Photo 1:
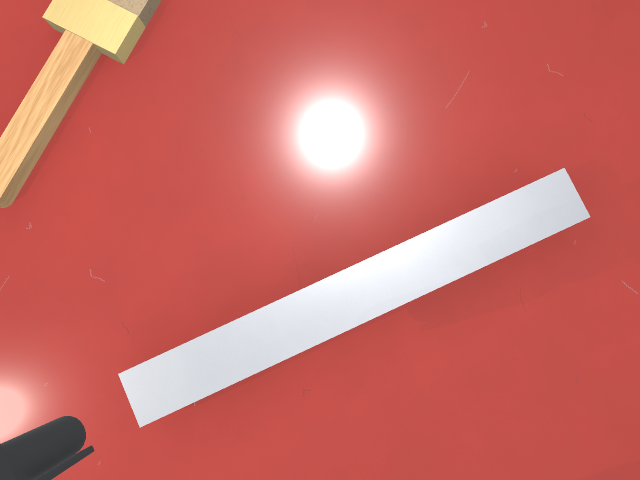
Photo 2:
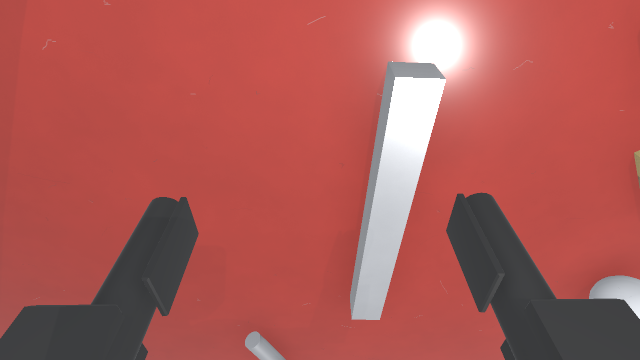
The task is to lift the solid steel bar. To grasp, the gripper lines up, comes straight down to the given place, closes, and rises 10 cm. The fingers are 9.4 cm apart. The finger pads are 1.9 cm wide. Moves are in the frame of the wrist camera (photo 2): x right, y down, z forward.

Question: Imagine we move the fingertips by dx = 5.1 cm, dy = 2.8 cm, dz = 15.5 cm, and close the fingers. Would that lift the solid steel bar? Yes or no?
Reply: Yes

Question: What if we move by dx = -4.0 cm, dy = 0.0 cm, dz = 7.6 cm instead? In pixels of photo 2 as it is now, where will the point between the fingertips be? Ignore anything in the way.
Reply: (253, 201)

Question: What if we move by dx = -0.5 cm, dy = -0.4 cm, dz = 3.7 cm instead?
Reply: (311, 197)

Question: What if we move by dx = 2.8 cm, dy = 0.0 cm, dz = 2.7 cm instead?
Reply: (385, 207)

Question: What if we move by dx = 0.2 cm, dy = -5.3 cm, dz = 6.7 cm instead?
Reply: (324, 107)
